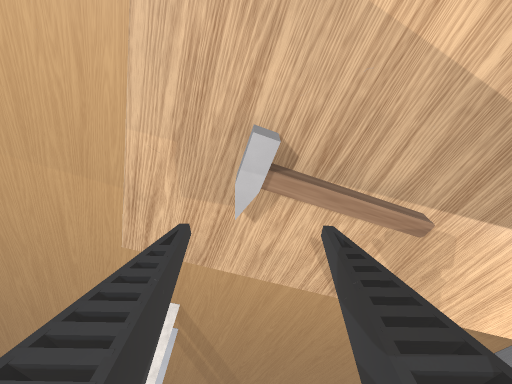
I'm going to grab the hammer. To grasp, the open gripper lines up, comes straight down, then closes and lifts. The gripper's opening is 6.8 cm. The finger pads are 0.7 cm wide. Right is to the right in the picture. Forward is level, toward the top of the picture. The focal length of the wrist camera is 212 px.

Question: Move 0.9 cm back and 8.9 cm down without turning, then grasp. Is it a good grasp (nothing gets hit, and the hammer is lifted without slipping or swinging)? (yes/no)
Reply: no

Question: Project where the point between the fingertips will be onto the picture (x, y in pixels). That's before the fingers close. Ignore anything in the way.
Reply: (257, 168)

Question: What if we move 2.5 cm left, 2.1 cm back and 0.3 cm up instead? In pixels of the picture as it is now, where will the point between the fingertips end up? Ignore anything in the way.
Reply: (211, 262)

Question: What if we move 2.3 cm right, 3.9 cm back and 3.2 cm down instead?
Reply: (288, 239)

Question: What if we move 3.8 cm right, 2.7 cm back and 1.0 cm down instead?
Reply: (317, 252)

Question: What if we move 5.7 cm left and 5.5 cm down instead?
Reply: (179, 178)
